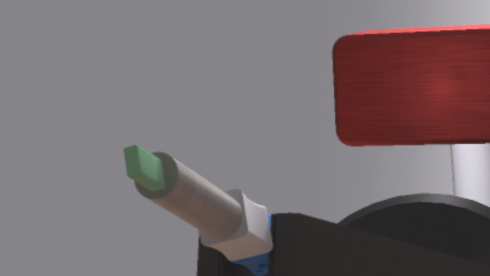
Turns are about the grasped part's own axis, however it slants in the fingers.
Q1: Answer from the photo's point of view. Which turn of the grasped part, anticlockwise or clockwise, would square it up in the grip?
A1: Clockwise
